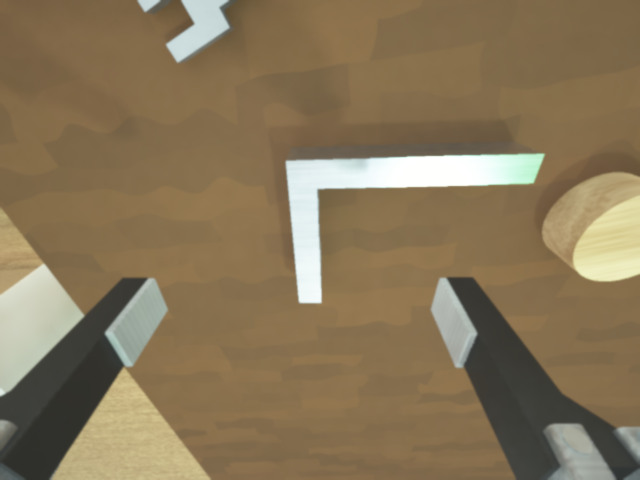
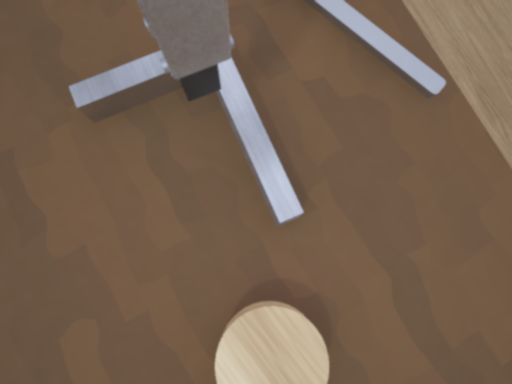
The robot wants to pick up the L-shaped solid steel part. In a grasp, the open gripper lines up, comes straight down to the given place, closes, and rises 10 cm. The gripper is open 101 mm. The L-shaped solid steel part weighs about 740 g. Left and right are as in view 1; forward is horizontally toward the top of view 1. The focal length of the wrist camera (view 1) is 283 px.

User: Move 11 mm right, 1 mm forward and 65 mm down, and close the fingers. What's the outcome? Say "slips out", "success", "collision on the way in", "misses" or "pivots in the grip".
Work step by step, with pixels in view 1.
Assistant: Open fingertips: (237, 212) and (416, 211)
Their height above the table: 32 mm
Way in: clear.
Between the pads: nothing. They close 4 mm short of it.
Answer: misses
